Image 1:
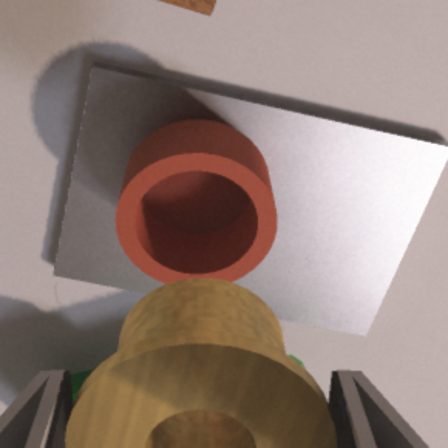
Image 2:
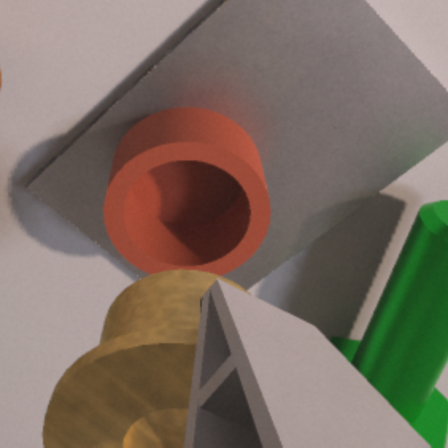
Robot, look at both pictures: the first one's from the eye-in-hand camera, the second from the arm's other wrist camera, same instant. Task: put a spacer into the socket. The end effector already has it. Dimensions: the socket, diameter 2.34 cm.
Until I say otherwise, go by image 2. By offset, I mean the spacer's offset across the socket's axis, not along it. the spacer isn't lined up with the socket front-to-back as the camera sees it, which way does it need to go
back, away from the camera

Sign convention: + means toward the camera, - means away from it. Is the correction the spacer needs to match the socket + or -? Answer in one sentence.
The correction is -.

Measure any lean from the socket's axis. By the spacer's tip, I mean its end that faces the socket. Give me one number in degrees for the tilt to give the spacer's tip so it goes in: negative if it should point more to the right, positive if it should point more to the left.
+2.9°

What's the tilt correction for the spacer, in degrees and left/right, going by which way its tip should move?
2.9° left
